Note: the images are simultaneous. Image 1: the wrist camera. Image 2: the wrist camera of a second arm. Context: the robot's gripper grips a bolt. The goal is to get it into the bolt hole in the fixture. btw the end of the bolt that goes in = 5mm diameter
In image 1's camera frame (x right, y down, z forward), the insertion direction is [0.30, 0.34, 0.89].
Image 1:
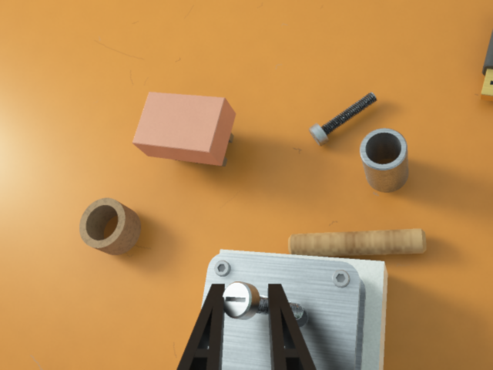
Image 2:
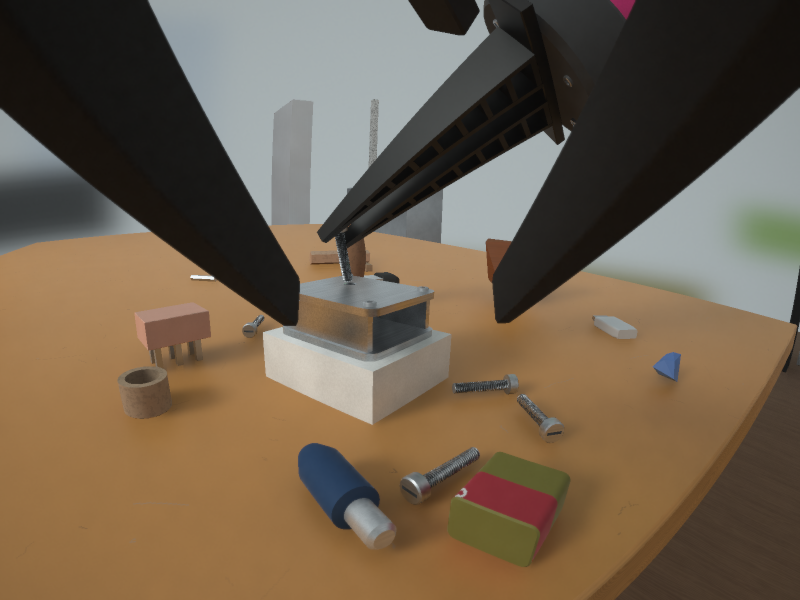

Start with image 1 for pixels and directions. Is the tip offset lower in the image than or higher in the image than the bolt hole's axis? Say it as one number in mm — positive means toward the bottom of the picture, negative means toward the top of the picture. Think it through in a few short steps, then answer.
Tip at [296, 311], bolt hole at [297, 317]
Gap along the axis ≈ 1.7 mm
Pushed straight in, it lands at [297, 312]
Its miss has a component of 4.9 px toward the top of the picture
Scale that way ≈ 3.35 px/mm
Offset = 4.9 / 3.35 = 1.5 mm
Answer: -1.5

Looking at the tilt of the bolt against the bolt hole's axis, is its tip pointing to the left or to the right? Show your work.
Tip at [296, 311]
30 mm back along its center line: [237, 299]
If it were straight, that would be at [271, 297]
The difference has a component of 35.3 px to the left
At about 3.77 px/mm, that's 35.3 / 3.77 = 9.4 mm
Its tail end leans asin(9.4 / 30) = 18° that way, so its tip points to the right
Answer: Right

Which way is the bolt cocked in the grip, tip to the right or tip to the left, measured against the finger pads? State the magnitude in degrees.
Right, 36°
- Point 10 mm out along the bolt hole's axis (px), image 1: [290, 313]
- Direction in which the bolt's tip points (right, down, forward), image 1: [0.58, 0.29, 0.76]
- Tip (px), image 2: [347, 279]
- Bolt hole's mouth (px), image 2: [350, 283]
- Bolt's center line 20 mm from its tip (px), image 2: [340, 242]
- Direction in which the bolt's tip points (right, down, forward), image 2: [0.11, 0.86, 0.49]
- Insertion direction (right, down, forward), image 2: [-0.03, 0.97, 0.23]
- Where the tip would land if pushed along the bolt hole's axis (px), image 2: [347, 283]

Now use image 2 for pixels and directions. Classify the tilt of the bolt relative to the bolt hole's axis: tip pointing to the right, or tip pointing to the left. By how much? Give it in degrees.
Right, 10°

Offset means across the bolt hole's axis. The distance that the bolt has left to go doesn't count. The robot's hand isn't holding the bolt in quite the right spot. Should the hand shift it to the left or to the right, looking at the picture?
It should shift it to the right.

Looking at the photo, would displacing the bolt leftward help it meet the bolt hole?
No
